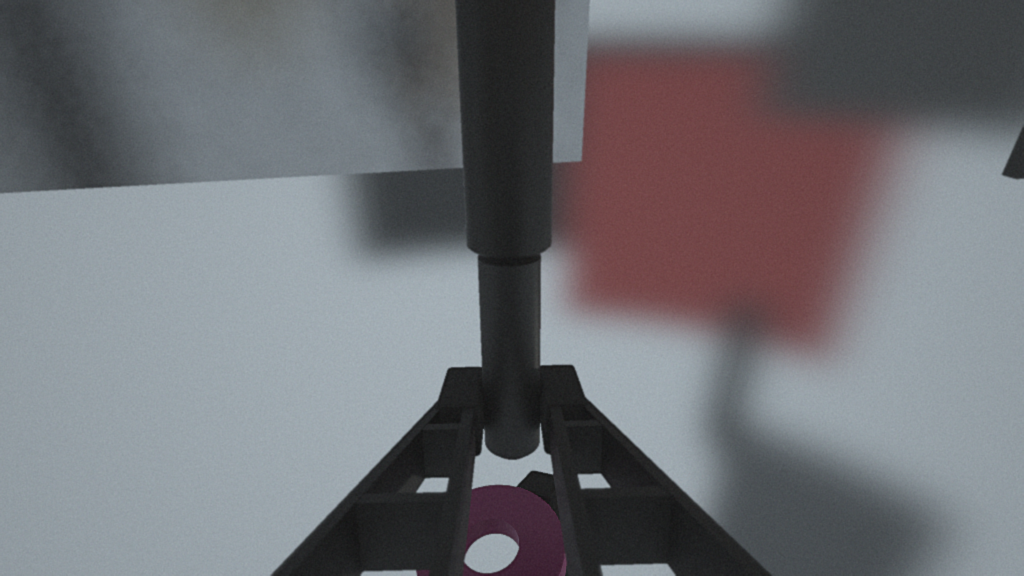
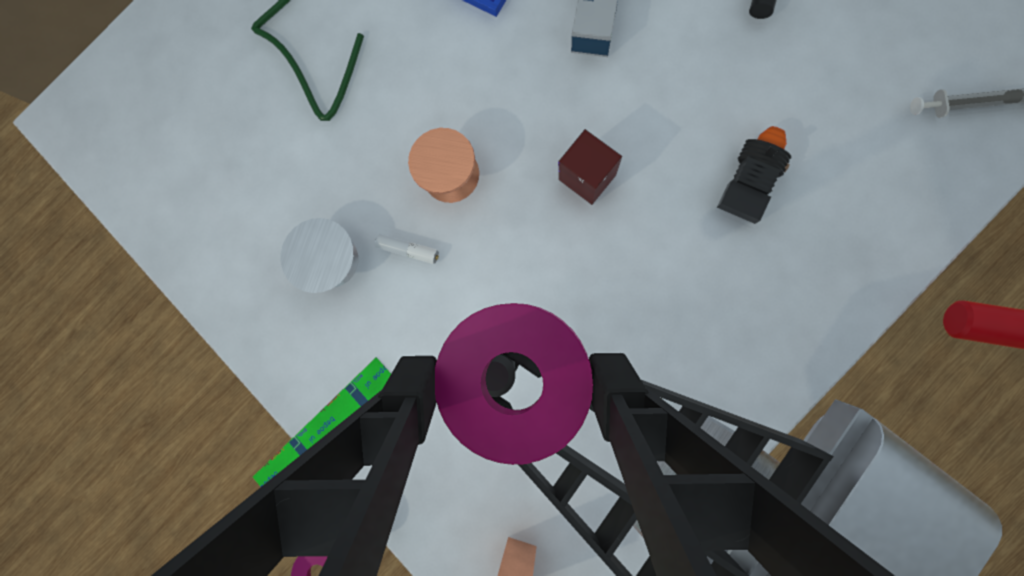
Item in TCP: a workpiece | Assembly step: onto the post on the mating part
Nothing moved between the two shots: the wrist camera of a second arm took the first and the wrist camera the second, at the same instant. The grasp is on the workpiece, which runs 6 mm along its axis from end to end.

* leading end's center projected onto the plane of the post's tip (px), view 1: (486, 457)
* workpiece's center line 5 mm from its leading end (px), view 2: (511, 383)
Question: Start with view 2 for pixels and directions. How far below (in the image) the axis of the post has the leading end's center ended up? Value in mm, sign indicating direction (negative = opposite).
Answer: -2.8
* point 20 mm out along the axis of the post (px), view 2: (490, 387)
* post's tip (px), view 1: (512, 447)
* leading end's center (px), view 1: (490, 544)
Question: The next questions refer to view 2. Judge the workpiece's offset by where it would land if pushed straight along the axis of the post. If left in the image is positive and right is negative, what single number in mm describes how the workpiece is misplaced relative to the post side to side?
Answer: -5.9 mm
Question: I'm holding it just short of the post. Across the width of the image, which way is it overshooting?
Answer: To the right.
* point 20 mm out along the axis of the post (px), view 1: (513, 515)
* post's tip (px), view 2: (493, 376)
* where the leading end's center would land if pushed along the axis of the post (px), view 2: (514, 366)
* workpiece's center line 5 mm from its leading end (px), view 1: (492, 558)
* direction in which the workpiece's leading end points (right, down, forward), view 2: [0.14, 0.03, 0.99]
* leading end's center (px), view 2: (514, 379)
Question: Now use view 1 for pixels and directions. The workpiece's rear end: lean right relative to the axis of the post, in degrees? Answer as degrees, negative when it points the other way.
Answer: +5.5
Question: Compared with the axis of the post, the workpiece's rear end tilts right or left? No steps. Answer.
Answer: right
